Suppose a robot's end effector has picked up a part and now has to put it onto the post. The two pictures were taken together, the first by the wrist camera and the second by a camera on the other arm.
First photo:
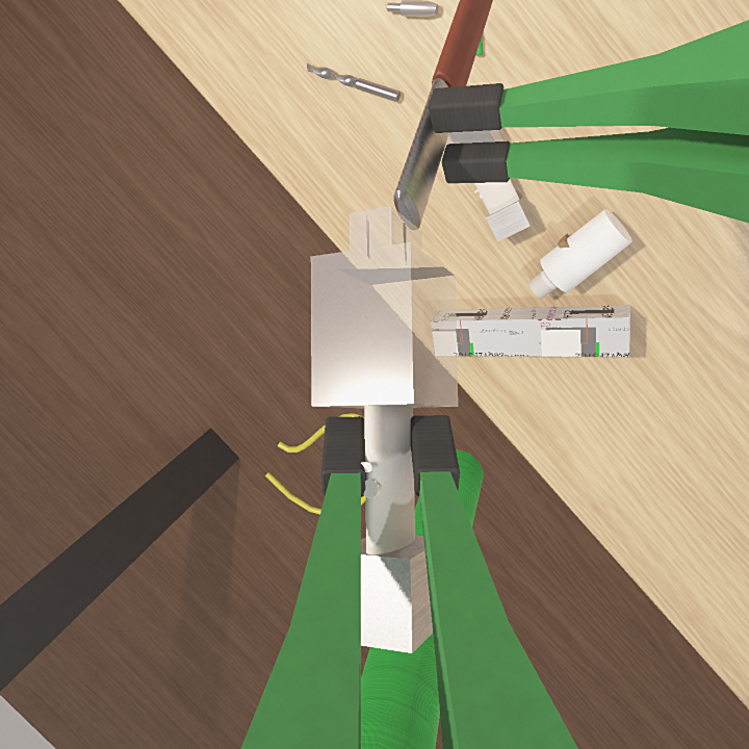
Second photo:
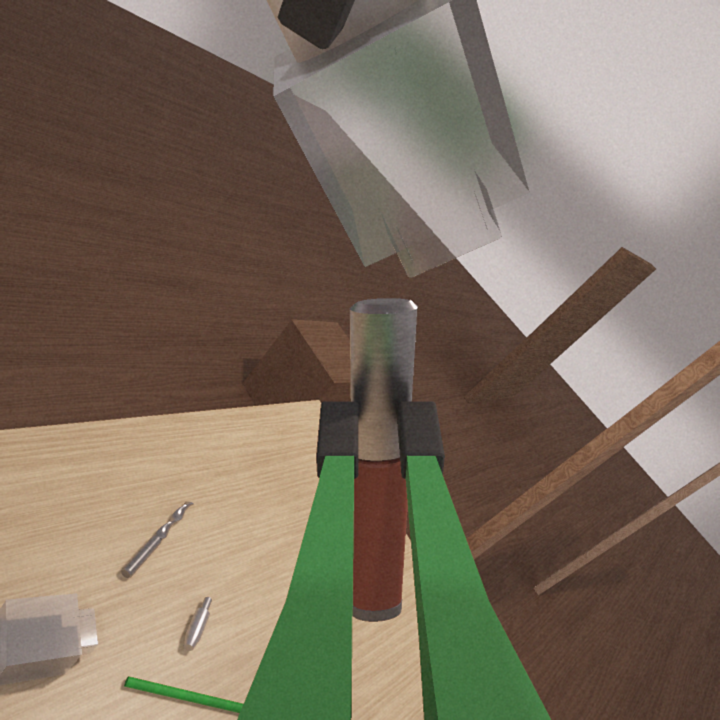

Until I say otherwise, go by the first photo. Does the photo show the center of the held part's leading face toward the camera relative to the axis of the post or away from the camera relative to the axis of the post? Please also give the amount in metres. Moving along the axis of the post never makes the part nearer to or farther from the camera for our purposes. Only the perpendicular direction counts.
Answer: Toward, 0.013 m
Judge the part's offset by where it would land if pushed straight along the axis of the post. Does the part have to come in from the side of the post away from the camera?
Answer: No
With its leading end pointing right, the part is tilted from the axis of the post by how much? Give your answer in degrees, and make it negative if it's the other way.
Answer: -19
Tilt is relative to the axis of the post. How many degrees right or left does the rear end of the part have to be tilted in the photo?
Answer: 19° left.
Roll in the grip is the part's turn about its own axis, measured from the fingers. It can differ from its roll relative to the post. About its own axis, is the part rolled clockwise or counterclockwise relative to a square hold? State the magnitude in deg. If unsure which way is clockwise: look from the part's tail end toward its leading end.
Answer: Counterclockwise, 25°
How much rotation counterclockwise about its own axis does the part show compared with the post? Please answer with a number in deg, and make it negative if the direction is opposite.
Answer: 0
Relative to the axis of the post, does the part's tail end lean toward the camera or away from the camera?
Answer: Away
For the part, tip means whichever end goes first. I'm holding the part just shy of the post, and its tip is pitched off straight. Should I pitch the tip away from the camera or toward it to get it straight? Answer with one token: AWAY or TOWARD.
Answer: AWAY
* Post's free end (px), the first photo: (405, 215)
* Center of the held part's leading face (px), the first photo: (386, 222)
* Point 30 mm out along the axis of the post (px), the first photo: (376, 304)
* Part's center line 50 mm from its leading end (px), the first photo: (390, 425)
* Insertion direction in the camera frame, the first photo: [0.27, -0.87, 0.41]
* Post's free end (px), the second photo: (383, 301)
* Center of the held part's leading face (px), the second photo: (449, 245)
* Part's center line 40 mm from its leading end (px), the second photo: (374, 60)
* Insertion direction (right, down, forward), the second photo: [0.00, 0.84, 0.55]
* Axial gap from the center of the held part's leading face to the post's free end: 0.015 m
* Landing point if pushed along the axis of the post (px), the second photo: (444, 306)
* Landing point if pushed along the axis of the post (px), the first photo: (401, 178)
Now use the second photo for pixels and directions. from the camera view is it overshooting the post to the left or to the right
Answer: to the right
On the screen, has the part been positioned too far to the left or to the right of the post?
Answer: It has been positioned too far to the right.
